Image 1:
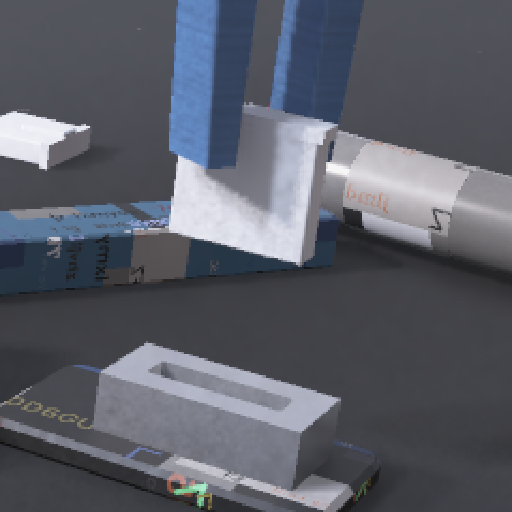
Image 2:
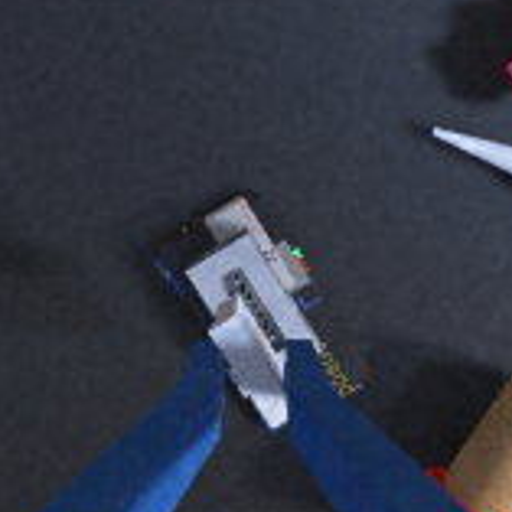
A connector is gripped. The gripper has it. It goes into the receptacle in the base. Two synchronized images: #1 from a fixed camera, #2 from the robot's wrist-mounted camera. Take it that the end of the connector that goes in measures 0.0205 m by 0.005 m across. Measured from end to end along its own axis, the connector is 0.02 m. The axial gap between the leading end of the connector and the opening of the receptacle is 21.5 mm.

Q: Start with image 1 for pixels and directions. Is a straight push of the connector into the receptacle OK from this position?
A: Yes. It's lined up and straight, so guide it straight in.
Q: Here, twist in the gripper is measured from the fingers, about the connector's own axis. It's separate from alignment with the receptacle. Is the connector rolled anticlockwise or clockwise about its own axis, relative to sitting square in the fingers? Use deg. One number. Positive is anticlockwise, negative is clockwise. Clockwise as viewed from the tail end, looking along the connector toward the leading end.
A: 31.7
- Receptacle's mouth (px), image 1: (220, 385)
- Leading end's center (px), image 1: (240, 245)
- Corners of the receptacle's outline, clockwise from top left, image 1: (145, 371), (162, 360), (295, 399), (280, 411)
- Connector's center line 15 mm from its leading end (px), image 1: (253, 143)
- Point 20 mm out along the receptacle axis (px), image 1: (238, 255)
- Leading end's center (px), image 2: (253, 341)
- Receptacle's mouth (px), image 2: (254, 312)
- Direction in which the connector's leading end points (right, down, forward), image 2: [0.00, -0.28, 0.96]
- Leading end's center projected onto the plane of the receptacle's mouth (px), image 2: (253, 312)
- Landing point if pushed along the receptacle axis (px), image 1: (220, 385)
